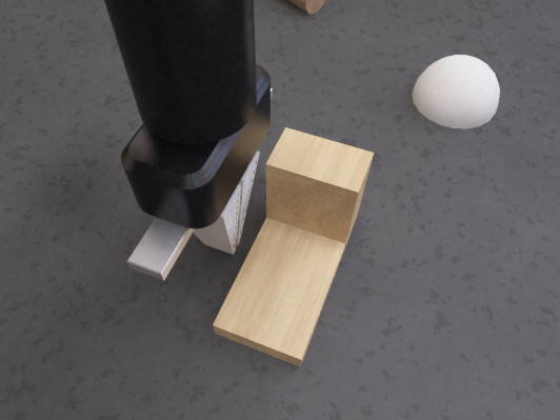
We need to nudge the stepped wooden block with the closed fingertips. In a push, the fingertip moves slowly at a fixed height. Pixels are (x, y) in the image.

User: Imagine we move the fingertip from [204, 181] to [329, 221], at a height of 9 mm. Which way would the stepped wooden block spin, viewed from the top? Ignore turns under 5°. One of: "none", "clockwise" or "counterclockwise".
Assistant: clockwise

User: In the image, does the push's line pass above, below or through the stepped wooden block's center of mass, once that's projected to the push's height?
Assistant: Above it

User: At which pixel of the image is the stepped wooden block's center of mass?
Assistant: [304, 225]

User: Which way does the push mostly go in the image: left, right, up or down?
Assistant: right
